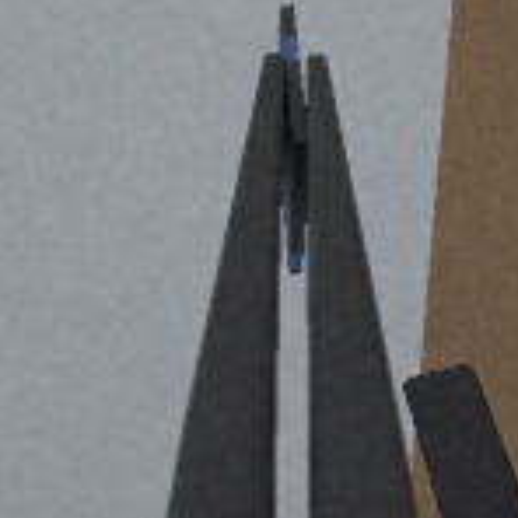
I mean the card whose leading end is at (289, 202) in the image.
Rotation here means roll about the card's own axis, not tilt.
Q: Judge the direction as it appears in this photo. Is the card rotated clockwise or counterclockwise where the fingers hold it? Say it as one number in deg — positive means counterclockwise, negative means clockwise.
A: 5
